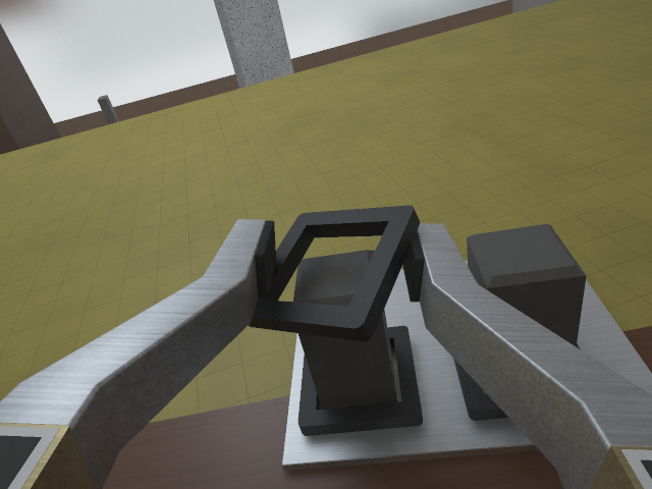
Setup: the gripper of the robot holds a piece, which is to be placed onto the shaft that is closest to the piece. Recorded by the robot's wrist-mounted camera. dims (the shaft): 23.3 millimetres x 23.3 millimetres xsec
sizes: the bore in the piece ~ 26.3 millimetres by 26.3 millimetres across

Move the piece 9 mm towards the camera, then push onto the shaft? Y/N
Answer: No. That move goes the wrong way. Tilt the piece's top 16° right and 4° away from the camera, pivoting on its leading end. Turn it 27° counterclockwise, as seen from its top. Move the piece 9 mm away from the camera. Then slide it straight on.
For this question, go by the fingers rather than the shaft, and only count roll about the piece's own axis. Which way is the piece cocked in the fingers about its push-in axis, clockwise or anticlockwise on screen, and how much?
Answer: clockwise, 24°
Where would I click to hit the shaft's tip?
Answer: [334, 274]
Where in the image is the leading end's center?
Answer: [333, 273]
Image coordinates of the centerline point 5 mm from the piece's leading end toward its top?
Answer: [324, 260]
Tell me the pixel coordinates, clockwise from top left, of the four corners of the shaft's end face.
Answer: [302, 258], [367, 249], [370, 292], [297, 301]
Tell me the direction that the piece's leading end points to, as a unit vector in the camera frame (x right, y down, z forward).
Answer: [0.44, 0.69, 0.57]
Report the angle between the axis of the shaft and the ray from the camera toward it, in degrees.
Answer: 53°
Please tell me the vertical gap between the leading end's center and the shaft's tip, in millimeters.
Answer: 7 mm
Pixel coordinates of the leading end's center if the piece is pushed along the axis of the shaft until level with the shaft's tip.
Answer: [338, 295]
